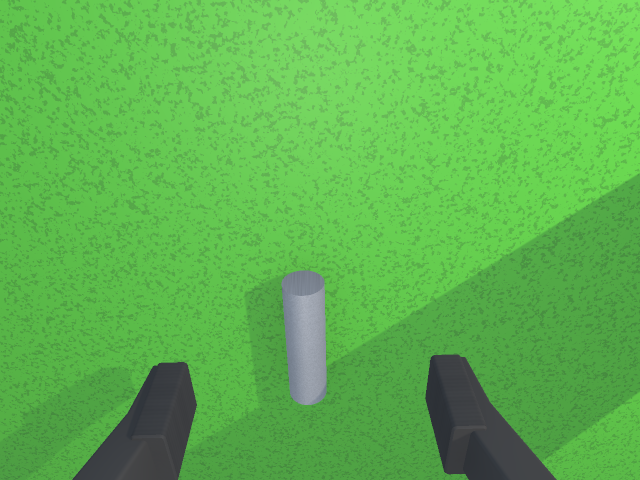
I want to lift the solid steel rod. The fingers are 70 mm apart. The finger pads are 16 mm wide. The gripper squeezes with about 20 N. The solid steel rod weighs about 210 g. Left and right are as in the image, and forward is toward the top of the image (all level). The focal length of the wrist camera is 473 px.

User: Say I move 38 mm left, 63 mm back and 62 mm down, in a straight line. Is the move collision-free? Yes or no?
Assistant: Yes

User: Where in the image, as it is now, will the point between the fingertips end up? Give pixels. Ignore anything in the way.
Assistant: (231, 374)

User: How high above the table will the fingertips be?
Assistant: 39 mm

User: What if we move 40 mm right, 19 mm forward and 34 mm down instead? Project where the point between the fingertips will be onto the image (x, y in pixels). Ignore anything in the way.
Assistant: (425, 263)

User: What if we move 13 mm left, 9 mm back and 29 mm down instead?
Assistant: (274, 336)

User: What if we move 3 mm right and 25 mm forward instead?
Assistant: (320, 315)

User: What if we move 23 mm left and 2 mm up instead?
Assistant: (233, 386)

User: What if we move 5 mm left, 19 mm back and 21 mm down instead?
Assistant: (297, 373)

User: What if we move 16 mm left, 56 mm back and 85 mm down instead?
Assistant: (281, 329)
